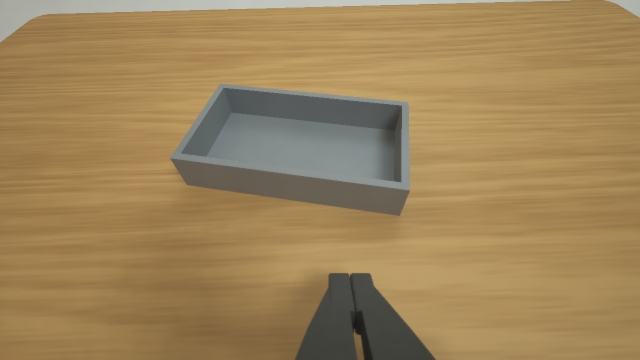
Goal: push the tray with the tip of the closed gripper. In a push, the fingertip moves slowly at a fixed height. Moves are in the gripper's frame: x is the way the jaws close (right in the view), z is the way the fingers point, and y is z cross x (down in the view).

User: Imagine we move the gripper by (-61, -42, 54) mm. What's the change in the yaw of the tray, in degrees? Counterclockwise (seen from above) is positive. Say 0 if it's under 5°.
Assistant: -14
